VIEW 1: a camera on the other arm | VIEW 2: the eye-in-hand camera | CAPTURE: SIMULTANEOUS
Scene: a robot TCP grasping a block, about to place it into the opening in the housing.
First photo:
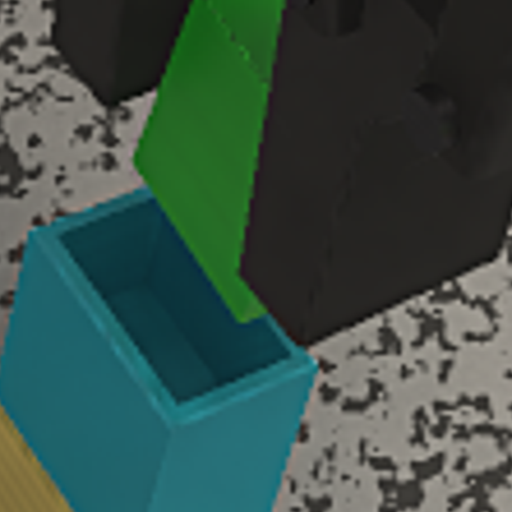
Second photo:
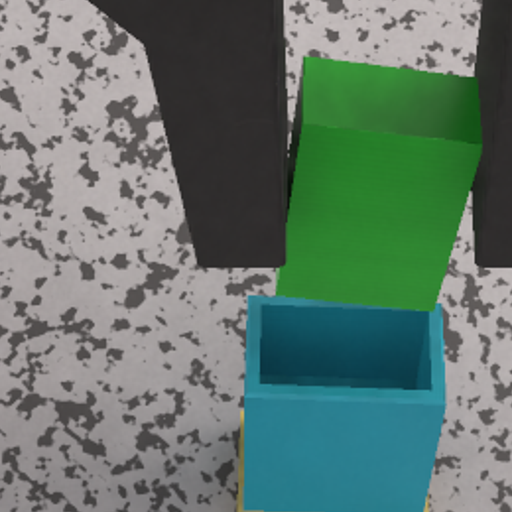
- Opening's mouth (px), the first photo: [173, 295]
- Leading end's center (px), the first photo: [231, 224]
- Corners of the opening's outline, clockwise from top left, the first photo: [55, 235], [168, 191], [292, 356], [178, 405]
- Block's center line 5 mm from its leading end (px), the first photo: [246, 188]
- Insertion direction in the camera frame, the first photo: [-0.19, 0.73, 0.65]
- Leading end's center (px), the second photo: [354, 272]
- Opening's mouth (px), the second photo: [345, 346]
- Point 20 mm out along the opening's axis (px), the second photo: [359, 215]
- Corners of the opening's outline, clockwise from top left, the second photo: [261, 304], [428, 311], [432, 390], [259, 384]
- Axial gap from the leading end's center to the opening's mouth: 7.8 mm
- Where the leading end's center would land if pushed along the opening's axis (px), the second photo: [349, 320]
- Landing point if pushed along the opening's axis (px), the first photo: [214, 283]
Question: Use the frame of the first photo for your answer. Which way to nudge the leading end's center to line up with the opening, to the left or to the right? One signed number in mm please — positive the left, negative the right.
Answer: 3.0
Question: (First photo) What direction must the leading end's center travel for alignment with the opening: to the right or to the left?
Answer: Left
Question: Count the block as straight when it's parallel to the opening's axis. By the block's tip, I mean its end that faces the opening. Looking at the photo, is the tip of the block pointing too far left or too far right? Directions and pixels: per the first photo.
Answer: It's pointing too far left.
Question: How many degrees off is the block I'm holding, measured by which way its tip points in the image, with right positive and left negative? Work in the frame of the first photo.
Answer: -5°
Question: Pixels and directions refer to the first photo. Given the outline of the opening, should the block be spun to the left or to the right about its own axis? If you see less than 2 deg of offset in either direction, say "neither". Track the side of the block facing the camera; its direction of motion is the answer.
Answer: neither
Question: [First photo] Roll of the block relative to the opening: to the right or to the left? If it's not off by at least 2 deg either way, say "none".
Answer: none
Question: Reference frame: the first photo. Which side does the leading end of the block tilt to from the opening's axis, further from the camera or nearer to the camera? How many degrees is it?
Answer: Further, 2 deg
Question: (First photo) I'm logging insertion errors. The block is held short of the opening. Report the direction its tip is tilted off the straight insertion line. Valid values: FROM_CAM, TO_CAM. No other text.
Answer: FROM_CAM
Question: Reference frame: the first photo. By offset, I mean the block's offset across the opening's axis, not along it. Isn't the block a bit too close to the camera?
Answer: No
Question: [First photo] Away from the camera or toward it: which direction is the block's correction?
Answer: Toward the camera.
